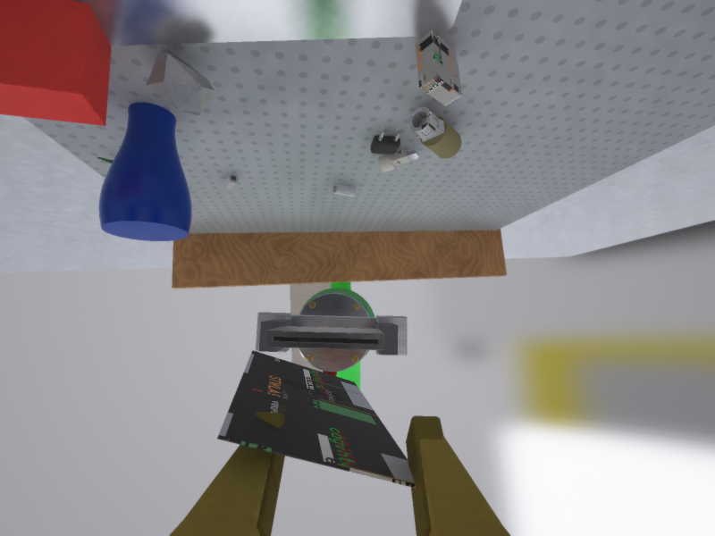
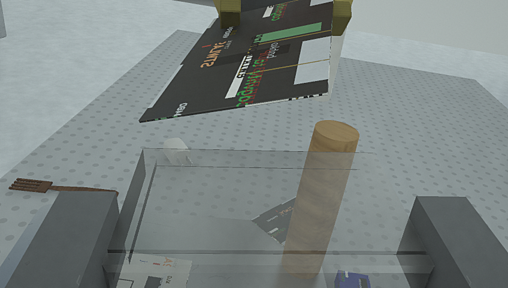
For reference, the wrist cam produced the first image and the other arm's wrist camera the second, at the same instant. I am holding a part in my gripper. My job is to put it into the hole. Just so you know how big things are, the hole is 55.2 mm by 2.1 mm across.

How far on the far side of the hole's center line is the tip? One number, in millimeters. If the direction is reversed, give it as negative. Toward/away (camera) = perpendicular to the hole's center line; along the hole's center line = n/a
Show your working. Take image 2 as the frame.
Tip at [226, 109], hole at [259, 162]
Gap along the axis ≈ 6.2 mm
Pushed straight in, it lands at [225, 120]
Its miss has a component of 43.7 px closer to the camera
Scale that way ≈ 3.22 px/mm
Offset = 43.7 / 3.22 = 13.6 mm
So: -13.6
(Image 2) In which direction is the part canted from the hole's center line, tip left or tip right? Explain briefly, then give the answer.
Tip at [226, 109]
50 mm back along its center line: [257, 38]
If it were straight, that would be at [228, 46]
The difference has a component of 29.4 px right
At about 2.71 px/mm, that's 29.4 / 2.71 = 10.8 mm
Its rear end leans asin(10.8 / 50) = 12° that way, so its tip points left
So: Left
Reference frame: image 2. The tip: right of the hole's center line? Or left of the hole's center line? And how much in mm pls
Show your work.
Tip at [226, 109], hole at [259, 162]
Gap along the axis ≈ 6.2 mm
Pushed straight in, it lands at [225, 120]
Its miss has a component of 32.4 px left
Scale that way ≈ 3.8 px/mm
Offset = 32.4 / 3.8 = 8.5 mm
So: Left, 8.5 mm
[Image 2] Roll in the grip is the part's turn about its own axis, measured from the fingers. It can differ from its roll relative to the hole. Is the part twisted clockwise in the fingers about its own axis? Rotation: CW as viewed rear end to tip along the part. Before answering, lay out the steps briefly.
Across its tip, its midline runs from [143, 121] to [322, 94]
Square in the fingers, that would run from [134, 95] to [322, 122]
So it's rolled about 19° clockwise
So: Yes
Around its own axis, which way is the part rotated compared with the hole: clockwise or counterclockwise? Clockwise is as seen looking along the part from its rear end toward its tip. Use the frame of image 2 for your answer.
Clockwise
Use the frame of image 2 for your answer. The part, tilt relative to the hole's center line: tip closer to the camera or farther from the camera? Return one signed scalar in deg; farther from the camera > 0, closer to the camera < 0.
4
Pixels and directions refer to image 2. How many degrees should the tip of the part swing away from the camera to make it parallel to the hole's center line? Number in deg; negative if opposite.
-4
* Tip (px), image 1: [304, 367]
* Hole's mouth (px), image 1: [325, 340]
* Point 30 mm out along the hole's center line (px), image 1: [320, 347]
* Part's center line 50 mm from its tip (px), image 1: [314, 406]
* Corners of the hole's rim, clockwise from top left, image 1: [273, 336], [377, 339], [377, 343], [273, 341]
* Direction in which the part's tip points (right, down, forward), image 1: [-0.23, 0.03, 0.97]
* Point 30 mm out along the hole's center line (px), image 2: [255, 111]
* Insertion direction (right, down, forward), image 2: [0.04, 0.53, -0.84]
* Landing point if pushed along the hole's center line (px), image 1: [306, 365]
